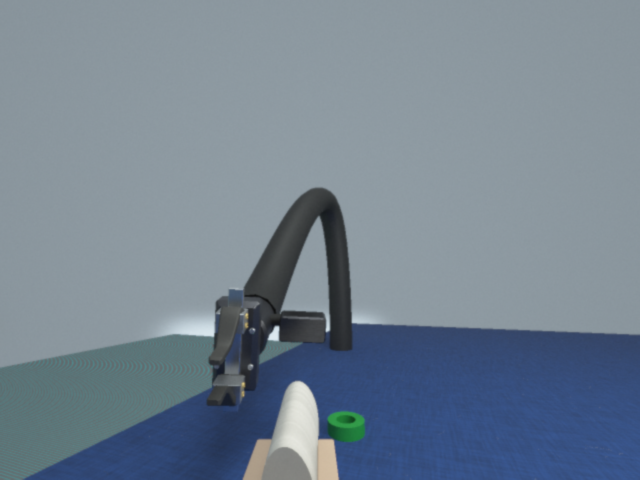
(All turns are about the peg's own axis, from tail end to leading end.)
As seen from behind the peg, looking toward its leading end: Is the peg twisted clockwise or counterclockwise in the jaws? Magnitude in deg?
6.2 deg counterclockwise
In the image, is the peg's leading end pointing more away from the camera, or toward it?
Away
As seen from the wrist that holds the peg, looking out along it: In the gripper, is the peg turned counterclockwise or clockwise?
Counterclockwise
